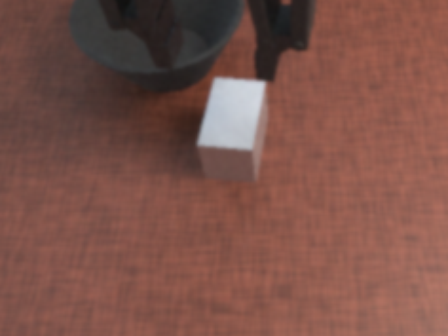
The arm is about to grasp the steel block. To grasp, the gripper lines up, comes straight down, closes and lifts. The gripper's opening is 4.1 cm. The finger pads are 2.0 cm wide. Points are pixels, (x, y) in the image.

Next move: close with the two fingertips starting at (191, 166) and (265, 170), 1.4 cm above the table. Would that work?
Yes
